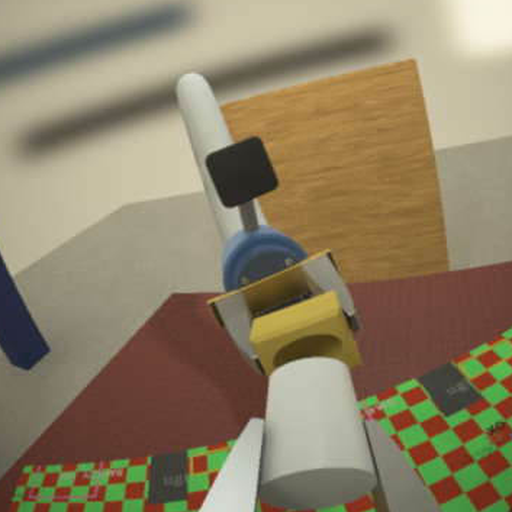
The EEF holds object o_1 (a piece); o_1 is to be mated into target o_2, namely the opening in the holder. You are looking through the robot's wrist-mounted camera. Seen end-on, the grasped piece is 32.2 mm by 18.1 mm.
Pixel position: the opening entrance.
[307, 354]
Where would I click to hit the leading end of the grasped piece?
[309, 377]
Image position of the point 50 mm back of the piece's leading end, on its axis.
[315, 460]
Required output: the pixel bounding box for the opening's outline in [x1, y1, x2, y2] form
[272, 334, 343, 374]
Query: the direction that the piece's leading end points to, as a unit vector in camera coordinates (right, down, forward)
[0.02, -0.02, 1.00]
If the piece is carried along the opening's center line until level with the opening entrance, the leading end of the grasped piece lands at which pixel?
[307, 355]
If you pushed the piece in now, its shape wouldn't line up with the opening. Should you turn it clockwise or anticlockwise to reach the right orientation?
Turn it anticlockwise.
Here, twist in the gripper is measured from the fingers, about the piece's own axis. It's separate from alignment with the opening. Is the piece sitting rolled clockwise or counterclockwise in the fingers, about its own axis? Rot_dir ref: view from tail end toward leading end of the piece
Counterclockwise
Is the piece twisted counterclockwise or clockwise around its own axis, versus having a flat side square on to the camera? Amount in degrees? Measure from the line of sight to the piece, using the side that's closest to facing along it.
Counterclockwise, 5.5 degrees
